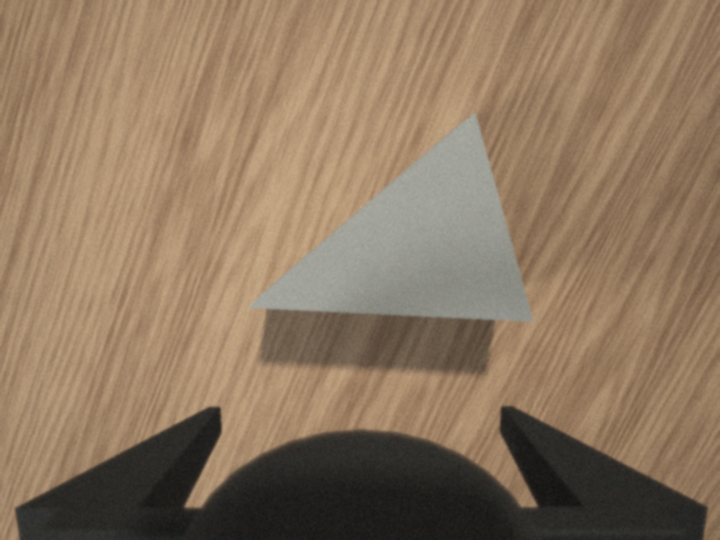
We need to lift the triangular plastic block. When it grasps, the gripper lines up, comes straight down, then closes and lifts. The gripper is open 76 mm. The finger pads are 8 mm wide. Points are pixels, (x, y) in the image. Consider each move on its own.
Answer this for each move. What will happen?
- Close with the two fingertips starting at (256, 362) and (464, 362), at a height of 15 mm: The fingers miss it, and close on air.
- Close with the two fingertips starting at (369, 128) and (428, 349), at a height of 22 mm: It's held firmly, and lifts cleanly.
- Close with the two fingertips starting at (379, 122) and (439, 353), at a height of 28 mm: It's held firmly, and lifts cleanly.
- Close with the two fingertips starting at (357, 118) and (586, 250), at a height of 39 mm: The fingers miss it, and close on air.
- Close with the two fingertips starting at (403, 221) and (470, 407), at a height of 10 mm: A finger hits the triangular plastic block on the way in.
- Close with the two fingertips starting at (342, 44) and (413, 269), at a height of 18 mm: A finger hits the triangular plastic block on the way in.
